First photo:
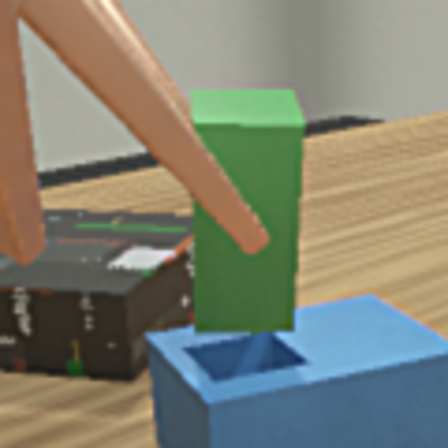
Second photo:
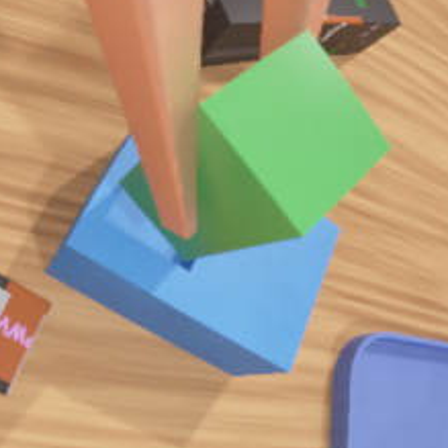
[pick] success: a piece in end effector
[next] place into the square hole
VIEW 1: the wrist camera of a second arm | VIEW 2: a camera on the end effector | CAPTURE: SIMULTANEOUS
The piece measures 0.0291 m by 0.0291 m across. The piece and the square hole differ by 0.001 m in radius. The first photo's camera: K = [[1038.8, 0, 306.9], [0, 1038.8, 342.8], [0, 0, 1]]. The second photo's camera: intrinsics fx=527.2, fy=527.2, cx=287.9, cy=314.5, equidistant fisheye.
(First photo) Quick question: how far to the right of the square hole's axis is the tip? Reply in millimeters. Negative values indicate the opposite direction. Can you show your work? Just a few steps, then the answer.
Tip at (241, 309), square hole at (244, 355)
Gap along the axis ≈ 15.6 mm
Pushed straight in, it lands at (244, 356)
Its miss has a component of 0.5 px to the left
Scale that way ≈ 3.23 px/mm
Offset = 0.5 / 3.23 = 0.2 mm
Answer: -0.2

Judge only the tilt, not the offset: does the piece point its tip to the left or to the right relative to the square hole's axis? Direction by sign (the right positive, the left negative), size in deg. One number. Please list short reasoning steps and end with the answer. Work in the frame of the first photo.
Tip at (241, 309)
50 mm back along its center line: (244, 152)
If it were straight, that would be at (233, 144)
The difference has a component of 11.0 px to the right
At about 3.54 px/mm, that's 11.0 / 3.54 = 3.1 mm
Its back end leans asin(3.1 / 50) = 4° that way, so its tip points to the left
Answer: -4

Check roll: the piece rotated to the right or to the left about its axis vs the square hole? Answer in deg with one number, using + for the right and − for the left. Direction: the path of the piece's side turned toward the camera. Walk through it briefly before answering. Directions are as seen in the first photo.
Across its tip, its midline runs from (193, 309) to (289, 308)
Matched to the square hole, that would run from (196, 317) to (285, 301)
So it's rolled about 18° to the left
Answer: -18

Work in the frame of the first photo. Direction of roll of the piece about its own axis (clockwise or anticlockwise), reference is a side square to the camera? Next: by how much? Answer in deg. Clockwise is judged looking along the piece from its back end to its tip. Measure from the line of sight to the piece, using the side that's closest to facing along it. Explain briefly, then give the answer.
Across its tip, its midline runs from (193, 309) to (289, 308)
Square to the camera, that would run from (193, 308) to (289, 310)
So it's rolled about 4° anticlockwise
Answer: anticlockwise, 4 degrees

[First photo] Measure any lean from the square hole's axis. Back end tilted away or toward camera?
toward
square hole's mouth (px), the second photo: (169, 205)
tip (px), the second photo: (187, 189)
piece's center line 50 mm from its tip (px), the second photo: (271, 144)
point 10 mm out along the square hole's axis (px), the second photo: (182, 195)
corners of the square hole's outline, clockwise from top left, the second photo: (150, 142), (227, 194), (189, 272), (104, 219)
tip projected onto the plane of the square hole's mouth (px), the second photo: (167, 206)

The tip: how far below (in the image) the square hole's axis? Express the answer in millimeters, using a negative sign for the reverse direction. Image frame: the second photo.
0.4
